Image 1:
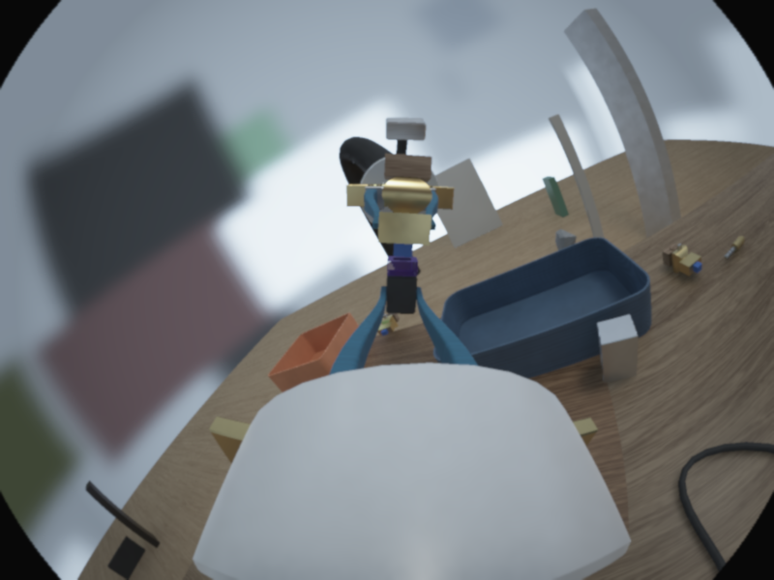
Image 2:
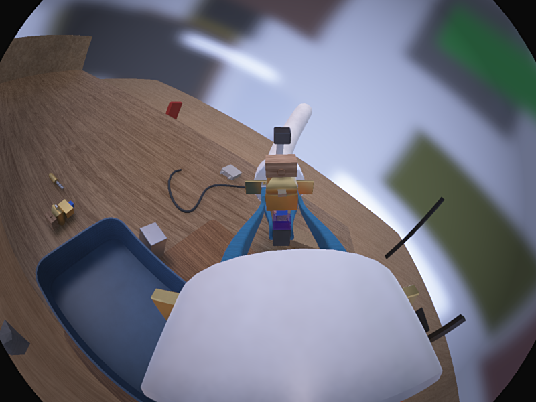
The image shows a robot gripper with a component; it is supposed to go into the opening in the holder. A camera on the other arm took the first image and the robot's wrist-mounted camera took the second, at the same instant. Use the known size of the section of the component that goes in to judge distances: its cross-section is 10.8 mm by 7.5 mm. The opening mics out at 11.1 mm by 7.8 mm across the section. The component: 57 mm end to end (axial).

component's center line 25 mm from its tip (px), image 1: (405, 212)
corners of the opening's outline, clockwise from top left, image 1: (393, 257), (411, 257), (411, 260), (393, 260)
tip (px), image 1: (402, 255)
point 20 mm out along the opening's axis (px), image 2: (282, 200)
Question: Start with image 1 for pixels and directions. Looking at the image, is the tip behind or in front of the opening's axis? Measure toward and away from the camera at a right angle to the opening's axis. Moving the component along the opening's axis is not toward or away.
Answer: in front
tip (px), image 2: (281, 212)
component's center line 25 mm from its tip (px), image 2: (281, 191)
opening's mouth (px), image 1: (402, 258)
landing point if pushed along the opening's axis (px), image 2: (281, 215)
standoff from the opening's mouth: 3 mm
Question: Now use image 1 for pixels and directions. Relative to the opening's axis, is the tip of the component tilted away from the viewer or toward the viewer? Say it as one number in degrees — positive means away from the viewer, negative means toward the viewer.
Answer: -3
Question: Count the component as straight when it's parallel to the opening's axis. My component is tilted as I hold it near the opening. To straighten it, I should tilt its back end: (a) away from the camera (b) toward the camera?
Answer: b
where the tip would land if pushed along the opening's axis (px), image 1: (402, 260)
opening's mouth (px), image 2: (281, 218)
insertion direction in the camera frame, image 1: [-0.02, 0.95, 0.32]
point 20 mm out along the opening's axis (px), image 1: (403, 225)
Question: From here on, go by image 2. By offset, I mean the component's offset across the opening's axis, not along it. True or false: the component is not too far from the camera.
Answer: False
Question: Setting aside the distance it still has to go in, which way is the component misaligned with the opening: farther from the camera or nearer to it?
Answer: Farther
